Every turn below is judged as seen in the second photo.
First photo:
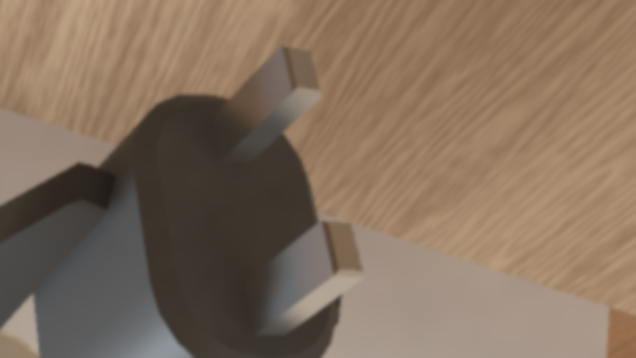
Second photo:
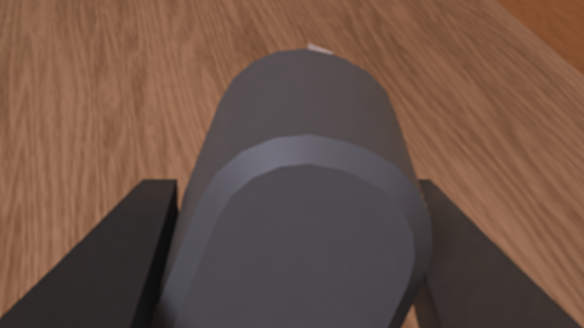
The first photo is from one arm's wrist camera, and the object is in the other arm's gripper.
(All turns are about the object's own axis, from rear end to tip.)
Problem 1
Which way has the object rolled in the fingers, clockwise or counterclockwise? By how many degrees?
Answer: 21 degrees clockwise
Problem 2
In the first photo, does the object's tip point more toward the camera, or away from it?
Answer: Toward
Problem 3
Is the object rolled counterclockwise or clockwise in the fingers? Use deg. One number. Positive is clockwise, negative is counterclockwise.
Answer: 21
